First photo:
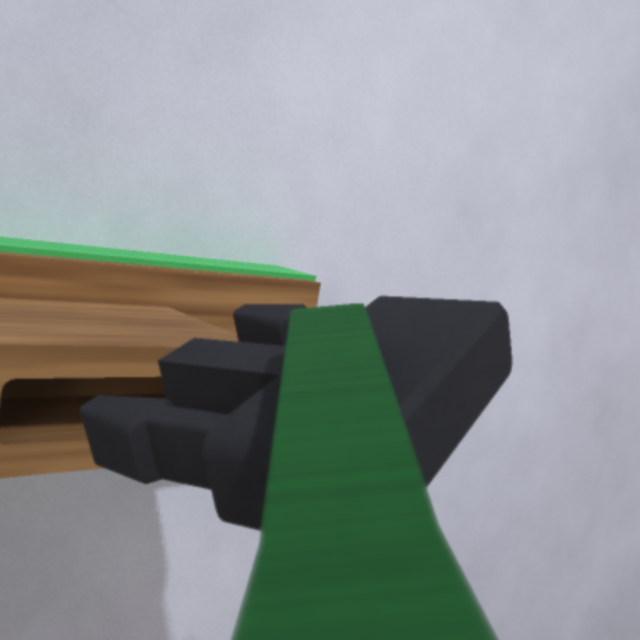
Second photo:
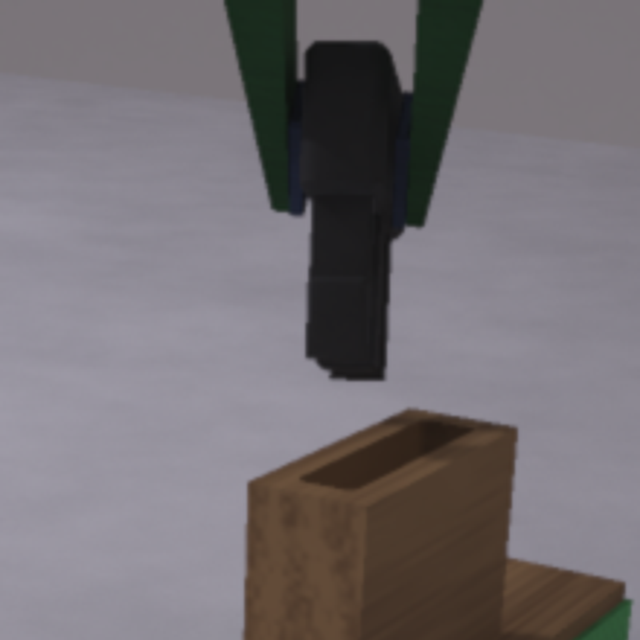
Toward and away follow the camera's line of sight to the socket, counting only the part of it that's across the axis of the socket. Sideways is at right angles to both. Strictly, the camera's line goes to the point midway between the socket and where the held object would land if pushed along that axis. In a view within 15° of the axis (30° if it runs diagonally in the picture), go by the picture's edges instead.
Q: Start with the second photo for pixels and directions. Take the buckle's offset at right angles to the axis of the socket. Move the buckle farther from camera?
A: No
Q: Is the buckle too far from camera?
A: Yes
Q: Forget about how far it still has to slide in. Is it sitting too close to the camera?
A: No
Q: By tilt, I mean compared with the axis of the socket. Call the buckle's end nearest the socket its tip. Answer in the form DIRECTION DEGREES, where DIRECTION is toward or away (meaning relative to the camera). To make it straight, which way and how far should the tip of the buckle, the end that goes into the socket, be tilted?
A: away 19
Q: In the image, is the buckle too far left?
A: Yes
